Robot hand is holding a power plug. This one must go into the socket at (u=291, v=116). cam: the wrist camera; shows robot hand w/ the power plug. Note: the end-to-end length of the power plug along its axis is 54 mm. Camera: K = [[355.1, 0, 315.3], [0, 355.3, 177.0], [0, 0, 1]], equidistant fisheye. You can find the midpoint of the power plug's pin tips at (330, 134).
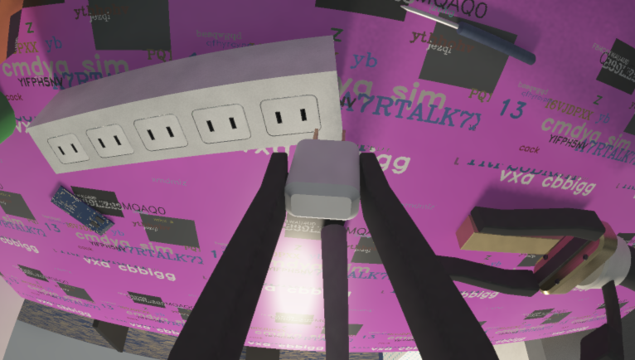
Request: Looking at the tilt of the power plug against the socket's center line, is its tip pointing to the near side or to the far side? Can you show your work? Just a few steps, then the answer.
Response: If it were straight, the power plug would be seen about 37° from end-on
It's seen about 27° from end-on
Its back end leans 37 - 27 = 10° to the near side, so its tip points to the far side
=> Far side
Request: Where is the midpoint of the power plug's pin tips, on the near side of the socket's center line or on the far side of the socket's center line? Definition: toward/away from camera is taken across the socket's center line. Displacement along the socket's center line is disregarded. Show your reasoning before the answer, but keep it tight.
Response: Tip at (330, 134), socket at (291, 116)
Gap along the axis ≈ 16.1 mm
Pushed straight in, it lands at (329, 115)
Its miss has a component of 1.9 px to the near side
Scale that way ≈ 1.63 px/mm
Offset = 1.9 / 1.63 = 1.2 mm
=> Near side
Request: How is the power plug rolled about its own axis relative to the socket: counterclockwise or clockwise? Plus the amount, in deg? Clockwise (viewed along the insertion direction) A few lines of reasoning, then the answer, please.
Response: Across its tip, its midline runs from (315, 134) to (345, 135)
Matched to the socket, that would run from (315, 135) to (345, 133)
So it's rolled about 7° clockwise
=> Clockwise, 7 degrees
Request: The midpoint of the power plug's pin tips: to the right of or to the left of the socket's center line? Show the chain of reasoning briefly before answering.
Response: Tip at (330, 134), socket at (291, 116)
Gap along the axis ≈ 16.1 mm
Pushed straight in, it lands at (329, 115)
Its miss has a component of 38.2 px right
Scale that way ≈ 1.98 px/mm
Offset = 38.2 / 1.98 = 19.3 mm
=> Right
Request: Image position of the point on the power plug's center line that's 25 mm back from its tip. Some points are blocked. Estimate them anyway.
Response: (326, 162)
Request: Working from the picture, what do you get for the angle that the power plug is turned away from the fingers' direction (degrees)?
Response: 6 degrees
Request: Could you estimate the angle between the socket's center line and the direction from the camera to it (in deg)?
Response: 35 degrees
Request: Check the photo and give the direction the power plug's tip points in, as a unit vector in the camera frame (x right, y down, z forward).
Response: [0.09, -0.56, 0.83]
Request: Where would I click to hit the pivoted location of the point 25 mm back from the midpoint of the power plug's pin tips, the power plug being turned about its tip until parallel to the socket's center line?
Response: (331, 171)
